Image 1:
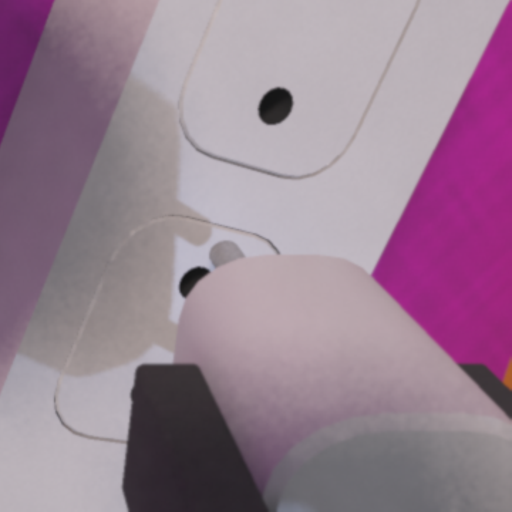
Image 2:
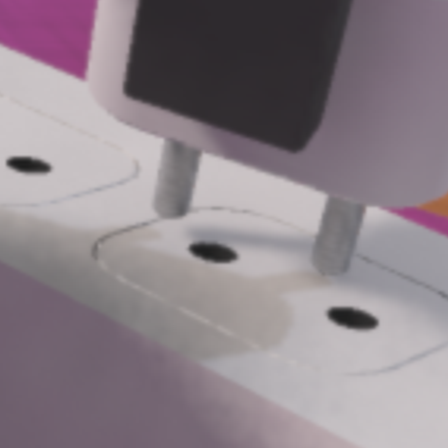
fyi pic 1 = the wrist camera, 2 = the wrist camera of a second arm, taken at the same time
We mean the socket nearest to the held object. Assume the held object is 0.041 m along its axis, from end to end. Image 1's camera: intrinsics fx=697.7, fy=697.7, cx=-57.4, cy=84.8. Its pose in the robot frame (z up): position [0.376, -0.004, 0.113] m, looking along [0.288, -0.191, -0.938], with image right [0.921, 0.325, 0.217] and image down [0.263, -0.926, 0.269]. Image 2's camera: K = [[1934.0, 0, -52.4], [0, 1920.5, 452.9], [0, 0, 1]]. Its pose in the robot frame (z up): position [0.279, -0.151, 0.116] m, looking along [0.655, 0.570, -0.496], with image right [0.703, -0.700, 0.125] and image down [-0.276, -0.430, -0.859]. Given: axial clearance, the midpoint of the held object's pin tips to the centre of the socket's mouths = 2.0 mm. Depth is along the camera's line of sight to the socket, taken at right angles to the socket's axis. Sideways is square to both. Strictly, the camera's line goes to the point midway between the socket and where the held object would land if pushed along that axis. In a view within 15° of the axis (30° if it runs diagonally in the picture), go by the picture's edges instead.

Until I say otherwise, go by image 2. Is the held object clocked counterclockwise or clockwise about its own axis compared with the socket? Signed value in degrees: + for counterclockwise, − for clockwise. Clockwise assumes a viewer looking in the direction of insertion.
19.8
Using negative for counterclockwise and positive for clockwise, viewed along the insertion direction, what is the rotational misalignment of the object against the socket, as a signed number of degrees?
-19.8°
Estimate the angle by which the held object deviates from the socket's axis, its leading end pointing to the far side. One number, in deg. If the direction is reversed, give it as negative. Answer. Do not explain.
13.0
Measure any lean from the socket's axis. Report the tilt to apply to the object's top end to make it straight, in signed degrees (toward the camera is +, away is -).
-13.0°
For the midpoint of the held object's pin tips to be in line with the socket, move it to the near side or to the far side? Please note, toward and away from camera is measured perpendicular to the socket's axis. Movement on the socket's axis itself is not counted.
near side
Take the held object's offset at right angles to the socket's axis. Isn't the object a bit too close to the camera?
No
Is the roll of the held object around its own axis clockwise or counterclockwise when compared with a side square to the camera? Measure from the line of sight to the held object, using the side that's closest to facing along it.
clockwise
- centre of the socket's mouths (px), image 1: (171, 338)
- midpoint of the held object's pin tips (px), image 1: (214, 307)
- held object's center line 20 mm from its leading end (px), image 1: (275, 412)
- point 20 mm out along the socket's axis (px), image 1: (255, 436)
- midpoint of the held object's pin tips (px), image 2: (248, 238)
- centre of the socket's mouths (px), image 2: (280, 284)
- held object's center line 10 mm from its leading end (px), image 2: (266, 164)
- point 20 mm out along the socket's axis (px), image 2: (321, 111)
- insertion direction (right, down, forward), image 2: [-0.12, 0.86, 0.50]
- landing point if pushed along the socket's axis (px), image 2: (245, 254)
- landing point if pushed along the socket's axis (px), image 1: (206, 299)
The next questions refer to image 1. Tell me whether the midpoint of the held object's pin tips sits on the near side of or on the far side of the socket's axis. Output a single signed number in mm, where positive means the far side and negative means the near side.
-1
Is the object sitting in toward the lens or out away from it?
in
